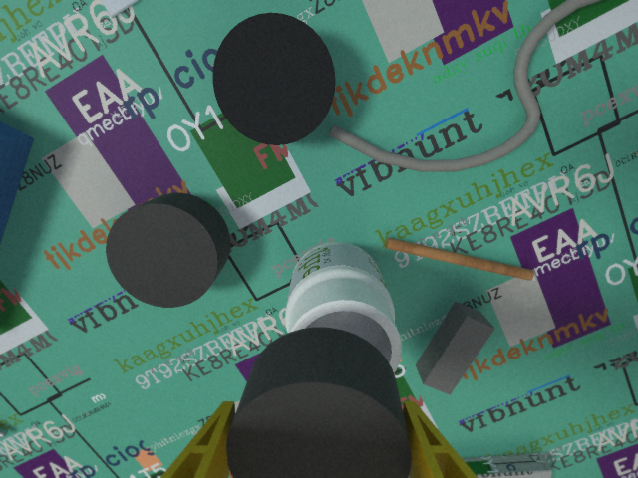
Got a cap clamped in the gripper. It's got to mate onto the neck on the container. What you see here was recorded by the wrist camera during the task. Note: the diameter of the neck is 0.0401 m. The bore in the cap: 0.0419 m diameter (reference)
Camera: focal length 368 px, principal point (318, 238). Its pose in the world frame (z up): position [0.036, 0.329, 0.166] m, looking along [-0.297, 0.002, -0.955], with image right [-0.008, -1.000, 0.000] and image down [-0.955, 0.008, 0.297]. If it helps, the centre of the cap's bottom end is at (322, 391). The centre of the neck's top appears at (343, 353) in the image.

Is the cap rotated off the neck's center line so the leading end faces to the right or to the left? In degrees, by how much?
Right, 3°
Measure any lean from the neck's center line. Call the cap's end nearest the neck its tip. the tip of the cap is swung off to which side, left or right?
right
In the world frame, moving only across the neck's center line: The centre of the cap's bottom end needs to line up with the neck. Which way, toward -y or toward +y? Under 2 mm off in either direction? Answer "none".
-y
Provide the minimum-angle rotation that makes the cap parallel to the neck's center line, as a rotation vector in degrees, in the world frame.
[3, 0, 0]
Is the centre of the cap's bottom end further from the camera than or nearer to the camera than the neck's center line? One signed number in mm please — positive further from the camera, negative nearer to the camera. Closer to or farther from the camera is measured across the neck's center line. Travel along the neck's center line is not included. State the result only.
2.8
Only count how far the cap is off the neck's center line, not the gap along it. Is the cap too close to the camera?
No.
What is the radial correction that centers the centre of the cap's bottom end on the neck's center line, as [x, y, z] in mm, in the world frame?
[3.2, -7.6, 0.0]
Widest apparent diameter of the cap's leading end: 148 px
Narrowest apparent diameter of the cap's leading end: 122 px
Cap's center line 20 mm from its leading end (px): (318, 445)
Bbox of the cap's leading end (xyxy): [249, 326, 396, 449]
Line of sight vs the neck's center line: 35°
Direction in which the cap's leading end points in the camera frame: [0.06, -0.30, 0.95]
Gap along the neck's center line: 14.9 mm
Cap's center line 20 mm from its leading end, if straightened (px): (322, 445)
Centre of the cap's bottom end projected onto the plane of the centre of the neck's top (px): (321, 361)
